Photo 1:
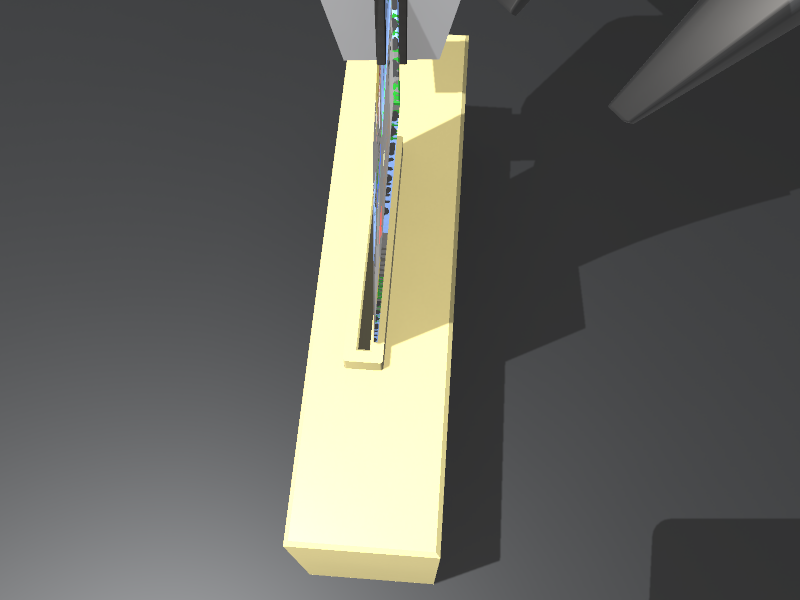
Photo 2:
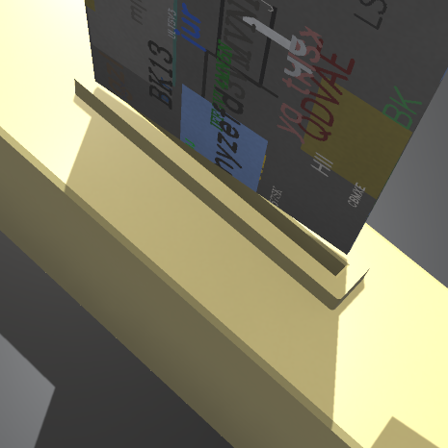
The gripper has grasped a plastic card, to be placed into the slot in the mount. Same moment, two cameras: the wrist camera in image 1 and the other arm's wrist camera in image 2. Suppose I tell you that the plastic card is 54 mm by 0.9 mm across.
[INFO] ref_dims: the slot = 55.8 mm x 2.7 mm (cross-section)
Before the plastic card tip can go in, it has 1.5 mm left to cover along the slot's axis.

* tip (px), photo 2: (217, 163)
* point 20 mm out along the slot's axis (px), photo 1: (371, 197)
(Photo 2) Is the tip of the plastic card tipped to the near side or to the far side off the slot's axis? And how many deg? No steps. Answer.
4° to the far side
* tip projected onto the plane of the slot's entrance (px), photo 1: (375, 240)
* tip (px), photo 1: (375, 237)
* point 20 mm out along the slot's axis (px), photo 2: (229, 99)
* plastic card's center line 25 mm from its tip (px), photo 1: (378, 180)
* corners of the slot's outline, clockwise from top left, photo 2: (97, 77), (108, 68), (346, 264), (336, 275)
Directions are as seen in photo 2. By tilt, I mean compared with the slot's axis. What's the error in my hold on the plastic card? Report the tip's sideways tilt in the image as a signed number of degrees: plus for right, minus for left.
2°
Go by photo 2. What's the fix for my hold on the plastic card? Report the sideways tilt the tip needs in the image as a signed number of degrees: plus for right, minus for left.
-2°
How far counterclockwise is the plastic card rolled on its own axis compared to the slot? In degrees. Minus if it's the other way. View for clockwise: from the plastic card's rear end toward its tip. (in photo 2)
5
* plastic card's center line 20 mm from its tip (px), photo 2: (225, 100)
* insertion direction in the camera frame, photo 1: [0.01, 0.42, 0.91]
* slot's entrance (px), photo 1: (374, 241)
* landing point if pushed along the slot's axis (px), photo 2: (216, 167)
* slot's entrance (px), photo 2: (216, 167)
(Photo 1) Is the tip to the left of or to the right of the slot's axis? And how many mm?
0.2 mm right
